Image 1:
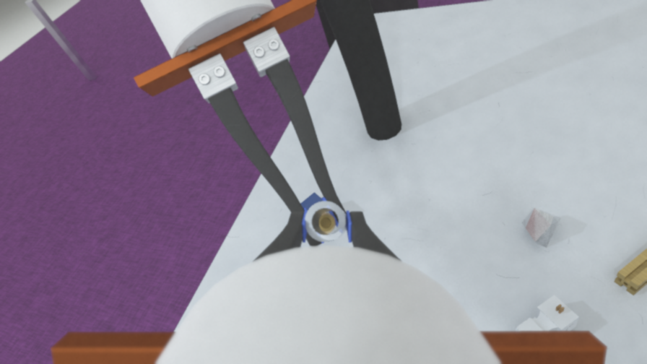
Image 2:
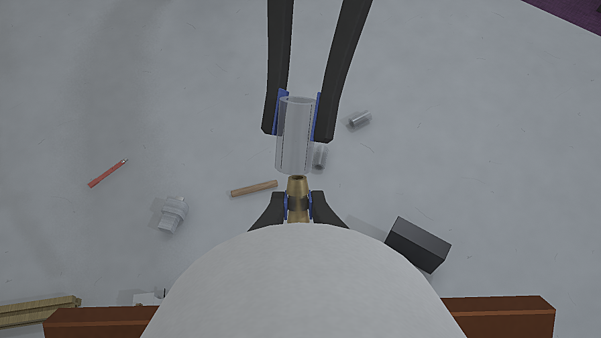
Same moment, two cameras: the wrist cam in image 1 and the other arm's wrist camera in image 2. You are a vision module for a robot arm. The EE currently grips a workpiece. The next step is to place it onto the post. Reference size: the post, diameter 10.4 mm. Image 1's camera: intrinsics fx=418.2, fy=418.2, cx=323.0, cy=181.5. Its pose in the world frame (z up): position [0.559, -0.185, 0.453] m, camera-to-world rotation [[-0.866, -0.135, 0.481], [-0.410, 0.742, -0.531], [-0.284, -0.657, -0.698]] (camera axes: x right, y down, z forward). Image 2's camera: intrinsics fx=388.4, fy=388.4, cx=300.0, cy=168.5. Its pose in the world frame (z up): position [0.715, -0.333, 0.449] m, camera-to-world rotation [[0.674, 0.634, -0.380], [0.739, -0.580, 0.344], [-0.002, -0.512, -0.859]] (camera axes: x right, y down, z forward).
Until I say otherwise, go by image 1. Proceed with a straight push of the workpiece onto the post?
No. Swing the workpiece's back end 7.1° to the right, pivoting on its leading end. Shift the workpiece 2.0 mm to the left. Then slide it straight on.

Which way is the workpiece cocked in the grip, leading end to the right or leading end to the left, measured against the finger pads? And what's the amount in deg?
4.5° right
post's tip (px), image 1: (325, 222)
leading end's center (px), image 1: (330, 222)
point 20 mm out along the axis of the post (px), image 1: (327, 222)
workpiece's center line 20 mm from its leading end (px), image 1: (327, 221)
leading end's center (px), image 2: (292, 168)
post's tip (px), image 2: (297, 177)
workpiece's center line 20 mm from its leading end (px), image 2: (296, 124)
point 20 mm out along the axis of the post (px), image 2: (296, 133)
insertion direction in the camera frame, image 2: [0.02, 0.95, 0.32]
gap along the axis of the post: 4.1 mm
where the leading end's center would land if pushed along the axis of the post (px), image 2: (293, 177)
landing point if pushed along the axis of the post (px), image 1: (329, 222)
